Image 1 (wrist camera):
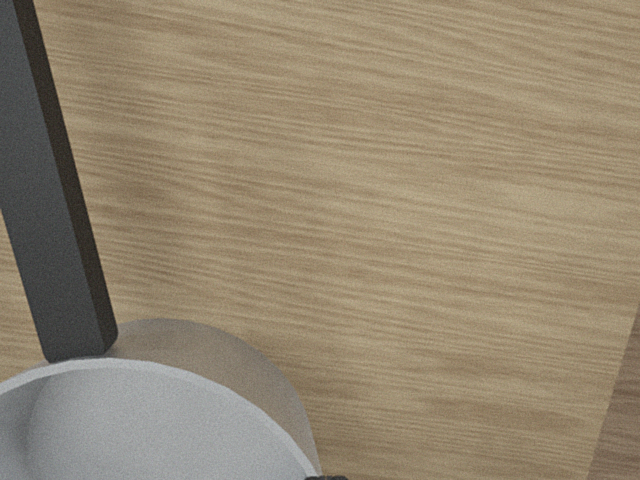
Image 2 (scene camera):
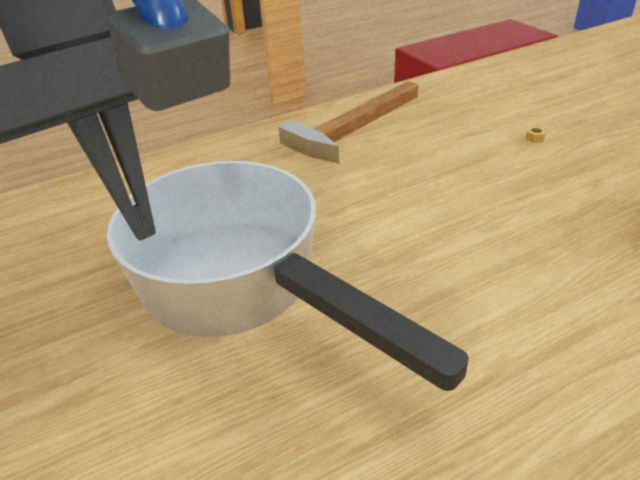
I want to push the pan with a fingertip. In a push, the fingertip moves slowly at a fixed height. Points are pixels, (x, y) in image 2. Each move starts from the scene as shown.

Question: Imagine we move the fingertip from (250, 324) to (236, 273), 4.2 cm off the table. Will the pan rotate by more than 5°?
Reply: No

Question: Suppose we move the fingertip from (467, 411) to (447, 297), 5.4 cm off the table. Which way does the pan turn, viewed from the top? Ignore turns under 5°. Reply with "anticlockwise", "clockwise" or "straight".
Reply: anticlockwise

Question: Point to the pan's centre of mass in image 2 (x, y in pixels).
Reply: (227, 257)
